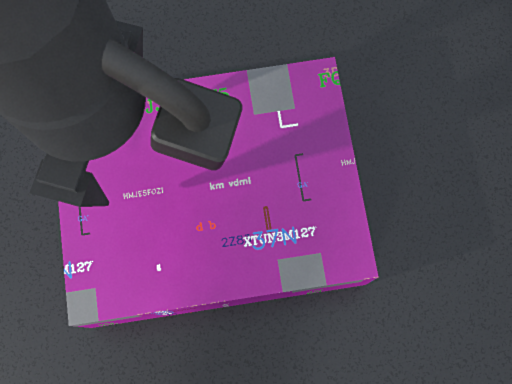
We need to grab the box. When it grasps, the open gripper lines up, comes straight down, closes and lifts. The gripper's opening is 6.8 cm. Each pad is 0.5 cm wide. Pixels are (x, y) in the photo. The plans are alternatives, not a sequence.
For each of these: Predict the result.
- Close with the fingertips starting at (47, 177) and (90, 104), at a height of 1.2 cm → It slips out as the fingers close.
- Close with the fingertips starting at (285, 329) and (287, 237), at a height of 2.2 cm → A finger hits the box on the way in.
